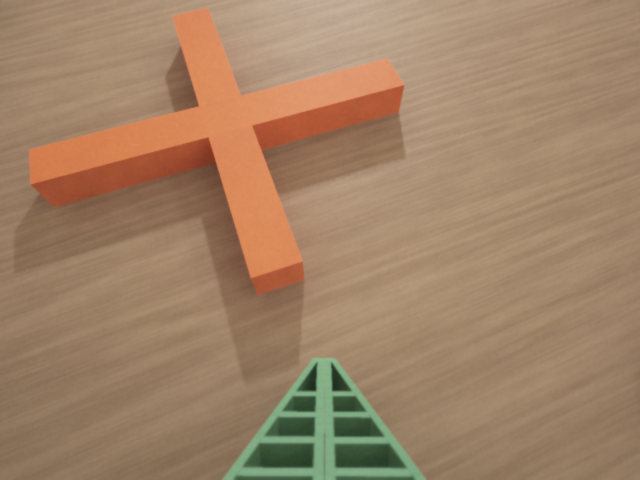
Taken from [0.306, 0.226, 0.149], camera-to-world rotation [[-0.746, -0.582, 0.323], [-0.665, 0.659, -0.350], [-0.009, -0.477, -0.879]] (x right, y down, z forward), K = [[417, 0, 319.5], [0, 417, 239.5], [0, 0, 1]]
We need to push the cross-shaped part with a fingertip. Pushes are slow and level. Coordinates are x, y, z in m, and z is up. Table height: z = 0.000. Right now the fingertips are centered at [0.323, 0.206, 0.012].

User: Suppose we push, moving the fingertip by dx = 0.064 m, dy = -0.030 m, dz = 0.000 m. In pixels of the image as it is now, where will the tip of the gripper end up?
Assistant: [253, 203]

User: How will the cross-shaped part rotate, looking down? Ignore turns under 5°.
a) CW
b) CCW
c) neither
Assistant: c
